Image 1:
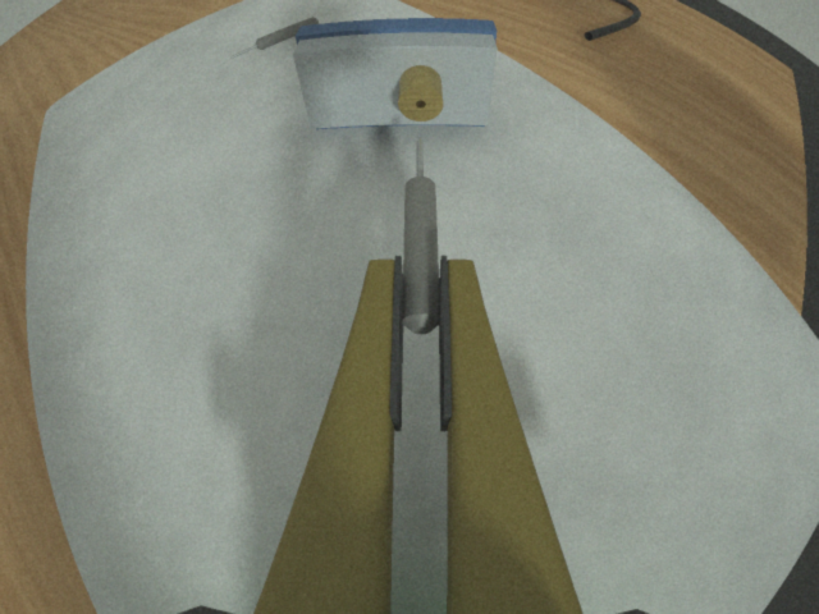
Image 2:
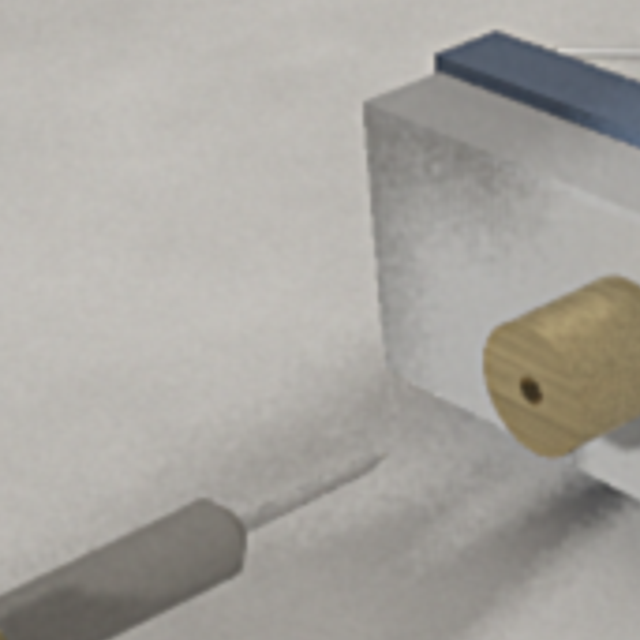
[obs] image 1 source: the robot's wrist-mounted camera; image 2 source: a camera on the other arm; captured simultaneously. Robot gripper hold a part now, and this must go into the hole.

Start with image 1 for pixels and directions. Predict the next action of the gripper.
It's lined up and straight, so slide it straight in.

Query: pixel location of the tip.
[419, 137]

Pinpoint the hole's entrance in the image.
[420, 104]

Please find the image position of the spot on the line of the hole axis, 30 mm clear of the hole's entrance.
[421, 162]

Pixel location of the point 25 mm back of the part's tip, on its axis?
[420, 196]

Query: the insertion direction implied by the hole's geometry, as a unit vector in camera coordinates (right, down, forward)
[0.01, -0.89, 0.46]

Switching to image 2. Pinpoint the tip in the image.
[387, 454]

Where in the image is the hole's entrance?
[530, 390]

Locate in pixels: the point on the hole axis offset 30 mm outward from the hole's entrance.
[307, 500]

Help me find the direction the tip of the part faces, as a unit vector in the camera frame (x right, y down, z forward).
[0.77, -0.36, 0.53]

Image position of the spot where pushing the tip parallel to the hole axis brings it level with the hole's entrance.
[528, 385]

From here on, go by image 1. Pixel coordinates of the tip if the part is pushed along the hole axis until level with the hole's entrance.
[419, 103]

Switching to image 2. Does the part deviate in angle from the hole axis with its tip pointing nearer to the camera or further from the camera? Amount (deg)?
0 degrees

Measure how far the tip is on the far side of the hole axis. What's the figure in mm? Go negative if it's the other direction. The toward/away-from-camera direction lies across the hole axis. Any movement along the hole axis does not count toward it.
0
